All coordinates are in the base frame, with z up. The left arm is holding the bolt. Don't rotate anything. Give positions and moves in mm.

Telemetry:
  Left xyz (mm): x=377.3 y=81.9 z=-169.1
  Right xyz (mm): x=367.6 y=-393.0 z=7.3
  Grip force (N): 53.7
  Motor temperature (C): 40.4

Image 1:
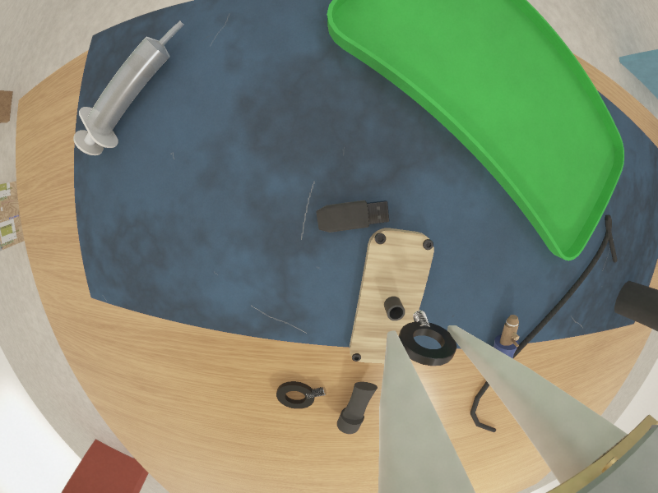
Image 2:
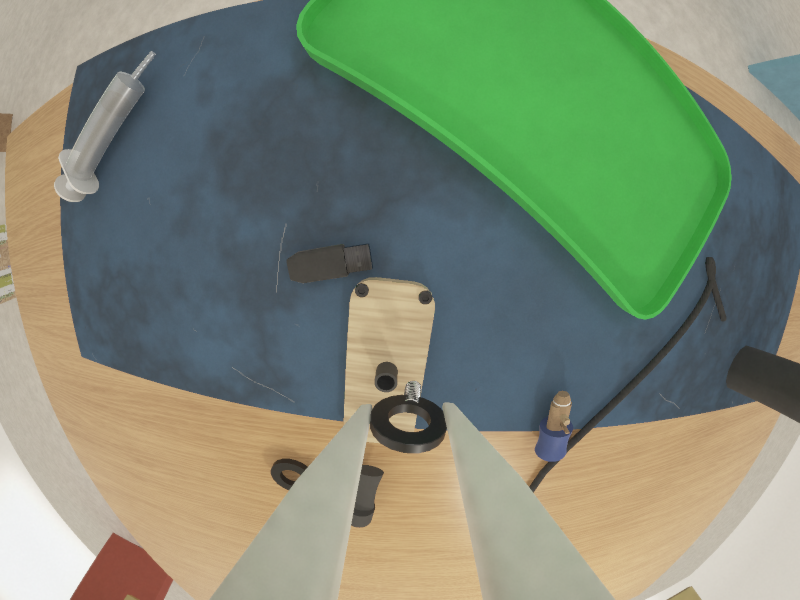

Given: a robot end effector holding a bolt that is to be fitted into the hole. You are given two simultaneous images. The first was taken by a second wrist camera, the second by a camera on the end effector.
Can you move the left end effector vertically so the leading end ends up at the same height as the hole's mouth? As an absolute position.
x=377.3 y=81.9 z=-173.5
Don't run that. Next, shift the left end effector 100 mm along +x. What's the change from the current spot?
x=100.0 y=0.0 z=0.0
